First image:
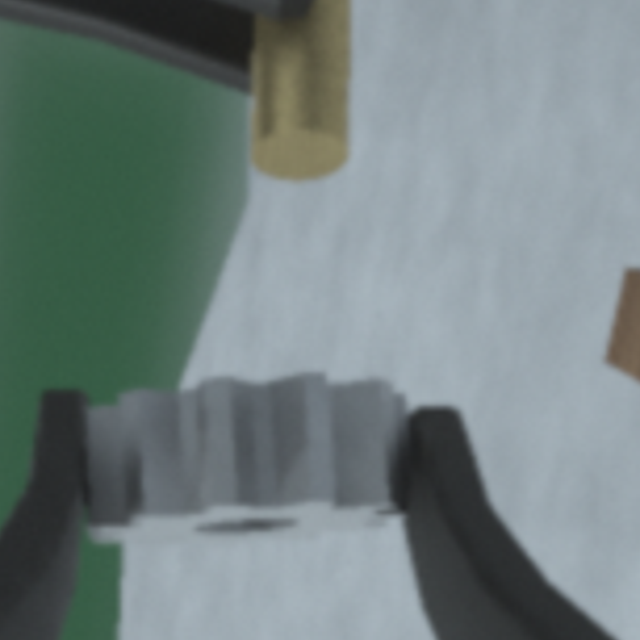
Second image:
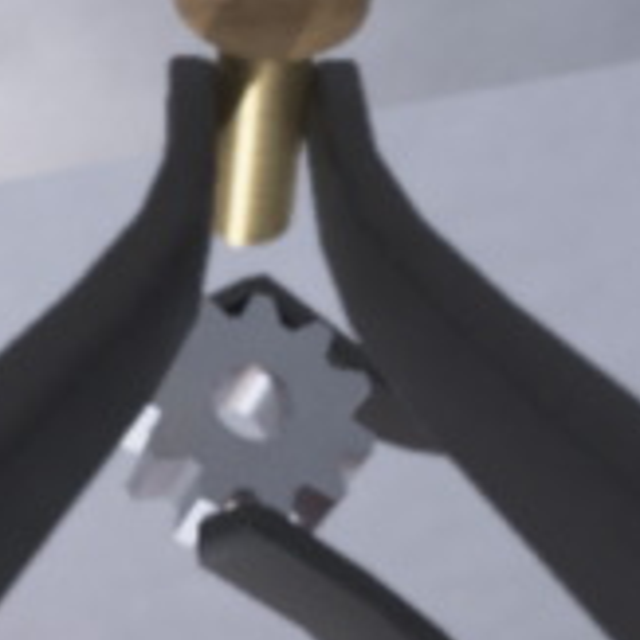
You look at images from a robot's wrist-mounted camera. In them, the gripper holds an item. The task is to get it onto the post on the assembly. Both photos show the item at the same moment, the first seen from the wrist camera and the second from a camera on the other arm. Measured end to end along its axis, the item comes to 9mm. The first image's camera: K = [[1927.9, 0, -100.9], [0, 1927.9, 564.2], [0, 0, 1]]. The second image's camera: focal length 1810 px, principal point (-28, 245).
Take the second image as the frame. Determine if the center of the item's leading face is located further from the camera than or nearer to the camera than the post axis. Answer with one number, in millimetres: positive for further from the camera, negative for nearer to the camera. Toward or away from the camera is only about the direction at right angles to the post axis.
-4
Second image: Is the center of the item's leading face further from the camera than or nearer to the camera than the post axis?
nearer
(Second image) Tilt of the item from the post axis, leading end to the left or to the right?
right
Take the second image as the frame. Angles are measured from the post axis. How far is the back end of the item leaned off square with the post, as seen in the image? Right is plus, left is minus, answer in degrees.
-13°
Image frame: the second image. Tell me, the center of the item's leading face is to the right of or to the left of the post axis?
right
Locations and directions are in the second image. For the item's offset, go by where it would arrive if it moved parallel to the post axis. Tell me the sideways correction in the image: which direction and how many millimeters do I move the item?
Left, 3 mm
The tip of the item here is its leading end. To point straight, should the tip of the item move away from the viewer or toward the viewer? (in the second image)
away
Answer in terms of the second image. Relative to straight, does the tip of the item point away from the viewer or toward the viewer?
toward
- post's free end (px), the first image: (299, 156)
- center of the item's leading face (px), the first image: (239, 407)
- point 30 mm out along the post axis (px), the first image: (290, 489)
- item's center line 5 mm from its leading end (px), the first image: (243, 469)
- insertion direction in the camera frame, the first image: [0.09, -0.94, 0.32]
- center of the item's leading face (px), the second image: (254, 401)
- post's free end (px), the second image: (248, 211)
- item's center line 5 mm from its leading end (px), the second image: (239, 423)
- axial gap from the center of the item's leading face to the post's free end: 24 mm
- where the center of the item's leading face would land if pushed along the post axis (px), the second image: (273, 249)
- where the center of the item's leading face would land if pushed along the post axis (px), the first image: (249, 141)
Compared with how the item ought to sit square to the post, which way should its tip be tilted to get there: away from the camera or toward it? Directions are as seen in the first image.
Away from the camera
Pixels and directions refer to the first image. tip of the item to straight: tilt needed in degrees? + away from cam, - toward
+13°
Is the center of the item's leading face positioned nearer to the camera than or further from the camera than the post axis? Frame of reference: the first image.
nearer
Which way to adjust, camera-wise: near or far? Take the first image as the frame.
Far.
